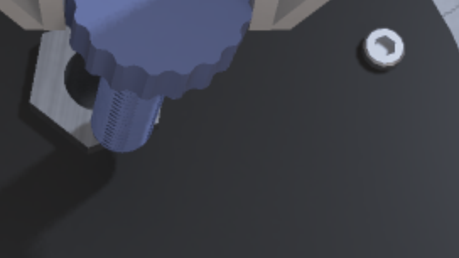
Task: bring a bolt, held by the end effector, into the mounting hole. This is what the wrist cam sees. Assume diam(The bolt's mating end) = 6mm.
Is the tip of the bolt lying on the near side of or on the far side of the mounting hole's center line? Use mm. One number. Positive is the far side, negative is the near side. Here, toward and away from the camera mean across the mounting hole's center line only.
-5.5
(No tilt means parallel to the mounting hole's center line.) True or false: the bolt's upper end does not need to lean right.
true
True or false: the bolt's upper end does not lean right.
false
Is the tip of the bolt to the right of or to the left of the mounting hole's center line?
Right
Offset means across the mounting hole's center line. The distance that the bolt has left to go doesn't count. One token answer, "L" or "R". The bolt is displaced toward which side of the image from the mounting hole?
R
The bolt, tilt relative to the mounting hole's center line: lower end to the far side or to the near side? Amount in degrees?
0 degrees
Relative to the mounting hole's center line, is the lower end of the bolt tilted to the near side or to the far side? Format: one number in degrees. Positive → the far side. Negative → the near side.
0
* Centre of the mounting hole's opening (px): (99, 77)
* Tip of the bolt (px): (121, 124)
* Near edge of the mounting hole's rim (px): (94, 111)
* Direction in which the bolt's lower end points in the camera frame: [-0.11, 0.43, 0.90]
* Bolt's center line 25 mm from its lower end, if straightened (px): (139, 17)
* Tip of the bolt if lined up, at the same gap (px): (101, 65)
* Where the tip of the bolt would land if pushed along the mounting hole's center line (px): (119, 135)
